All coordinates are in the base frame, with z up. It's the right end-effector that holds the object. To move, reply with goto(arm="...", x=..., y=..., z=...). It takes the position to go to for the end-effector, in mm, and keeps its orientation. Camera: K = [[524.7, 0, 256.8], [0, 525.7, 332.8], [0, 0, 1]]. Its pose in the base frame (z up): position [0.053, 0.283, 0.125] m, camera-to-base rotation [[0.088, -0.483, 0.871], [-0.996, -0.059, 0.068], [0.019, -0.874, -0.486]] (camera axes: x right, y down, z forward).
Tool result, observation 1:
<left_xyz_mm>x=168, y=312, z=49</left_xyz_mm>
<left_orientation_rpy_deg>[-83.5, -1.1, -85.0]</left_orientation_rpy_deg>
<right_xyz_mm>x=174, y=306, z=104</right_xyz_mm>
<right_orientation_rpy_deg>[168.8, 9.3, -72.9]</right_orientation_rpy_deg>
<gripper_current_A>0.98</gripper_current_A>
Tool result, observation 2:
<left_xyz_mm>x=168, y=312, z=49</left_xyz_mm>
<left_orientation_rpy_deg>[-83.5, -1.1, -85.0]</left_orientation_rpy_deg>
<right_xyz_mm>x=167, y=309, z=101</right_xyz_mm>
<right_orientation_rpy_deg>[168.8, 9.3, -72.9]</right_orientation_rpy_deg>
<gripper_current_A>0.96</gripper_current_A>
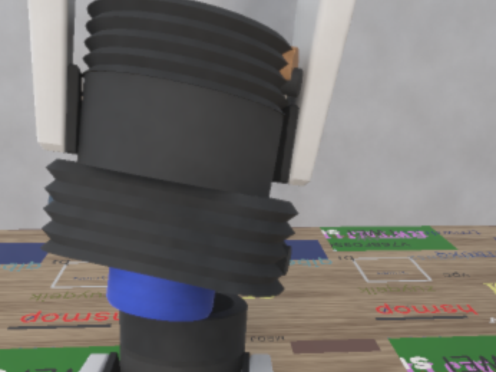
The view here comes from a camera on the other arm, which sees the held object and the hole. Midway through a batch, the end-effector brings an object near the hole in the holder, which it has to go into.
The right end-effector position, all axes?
x=167, y=309, z=101

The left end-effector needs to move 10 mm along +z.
goto(arm="left", x=168, y=312, z=59)

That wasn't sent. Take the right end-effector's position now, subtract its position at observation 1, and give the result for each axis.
x=-7, y=3, z=-3
